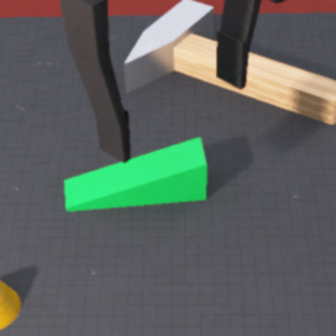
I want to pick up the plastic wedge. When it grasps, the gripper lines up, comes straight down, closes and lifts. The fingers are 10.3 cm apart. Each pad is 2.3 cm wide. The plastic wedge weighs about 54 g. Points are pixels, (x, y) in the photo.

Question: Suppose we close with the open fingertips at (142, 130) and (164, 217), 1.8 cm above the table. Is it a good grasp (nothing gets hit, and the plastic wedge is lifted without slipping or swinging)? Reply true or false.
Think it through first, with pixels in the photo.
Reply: Way in: clear.
The fingers overlap it by 0.8 cm from their tips.
Width at the pads: 3.3 cm
Once gripped, the pads press on it head-on.
Weight: about 54 g
Center of mass: (153, 178), 0.0 cm horizontally from the middle of where it's gripped
The pads can hold that.
Answer: true
